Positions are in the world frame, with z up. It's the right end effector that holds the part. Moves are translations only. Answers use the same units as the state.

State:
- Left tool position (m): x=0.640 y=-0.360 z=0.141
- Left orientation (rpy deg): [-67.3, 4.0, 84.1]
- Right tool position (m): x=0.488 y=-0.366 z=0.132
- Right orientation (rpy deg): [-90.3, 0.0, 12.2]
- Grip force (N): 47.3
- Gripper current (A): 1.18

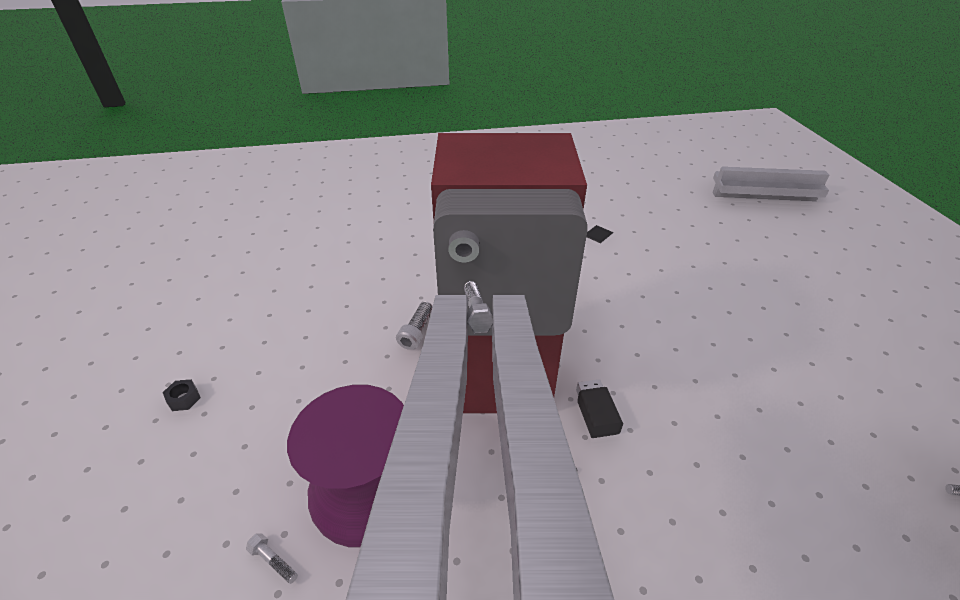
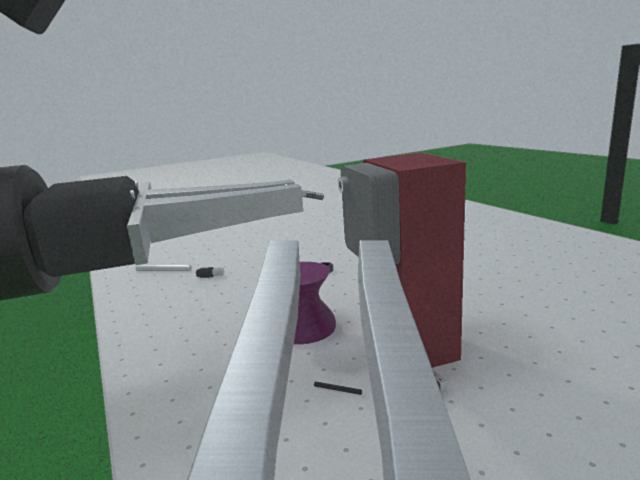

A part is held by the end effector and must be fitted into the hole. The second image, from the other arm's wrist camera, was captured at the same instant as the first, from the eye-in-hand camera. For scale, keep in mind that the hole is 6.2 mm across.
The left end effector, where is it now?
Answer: x=0.640 y=-0.360 z=0.141
